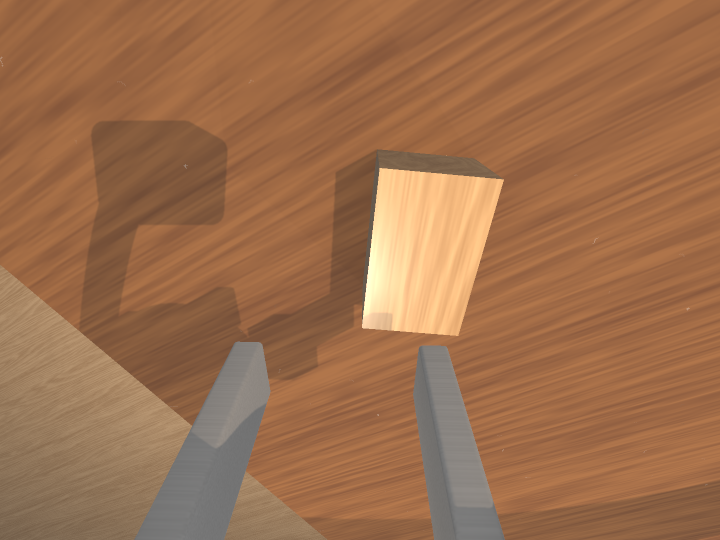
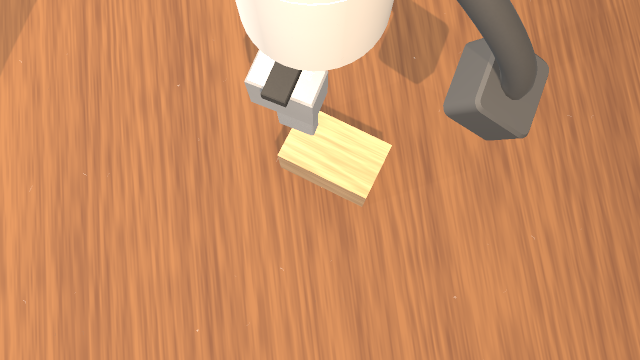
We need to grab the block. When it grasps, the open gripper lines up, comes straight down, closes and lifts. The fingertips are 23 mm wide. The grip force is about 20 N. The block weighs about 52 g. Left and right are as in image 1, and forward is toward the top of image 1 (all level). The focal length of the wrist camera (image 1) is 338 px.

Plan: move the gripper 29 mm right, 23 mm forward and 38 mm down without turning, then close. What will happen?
It's held firmly, and lifts cleanly.
